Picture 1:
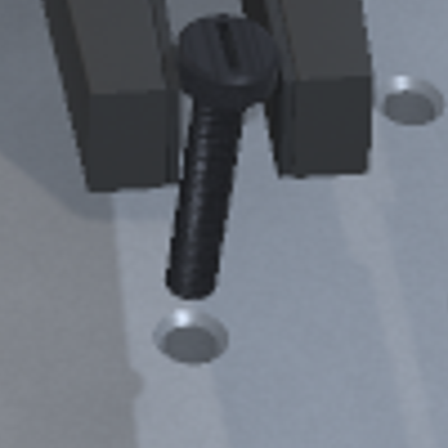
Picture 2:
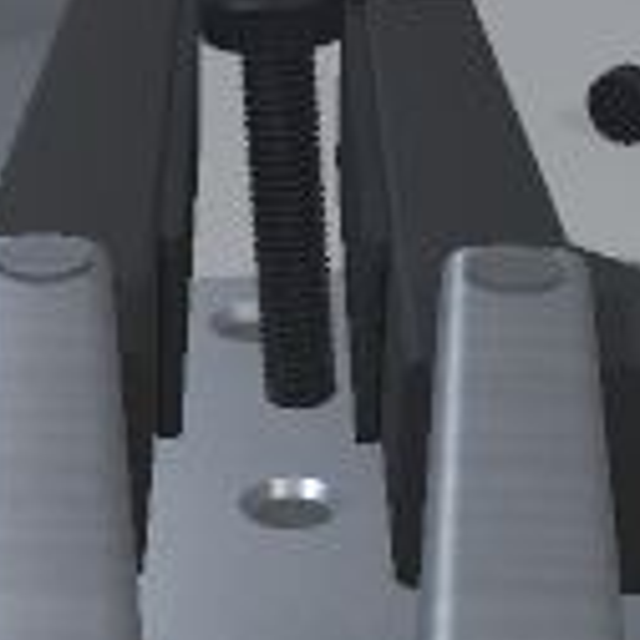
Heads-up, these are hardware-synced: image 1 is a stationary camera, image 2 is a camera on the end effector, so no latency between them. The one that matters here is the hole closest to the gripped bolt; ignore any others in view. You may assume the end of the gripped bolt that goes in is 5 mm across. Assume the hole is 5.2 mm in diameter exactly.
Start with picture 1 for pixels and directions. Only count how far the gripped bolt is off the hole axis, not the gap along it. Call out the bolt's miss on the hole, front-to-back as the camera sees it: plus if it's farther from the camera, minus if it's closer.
-1 mm

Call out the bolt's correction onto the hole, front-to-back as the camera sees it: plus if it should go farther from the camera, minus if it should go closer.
+1 mm

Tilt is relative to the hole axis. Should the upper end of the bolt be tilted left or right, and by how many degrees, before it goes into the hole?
Left, 3 degrees
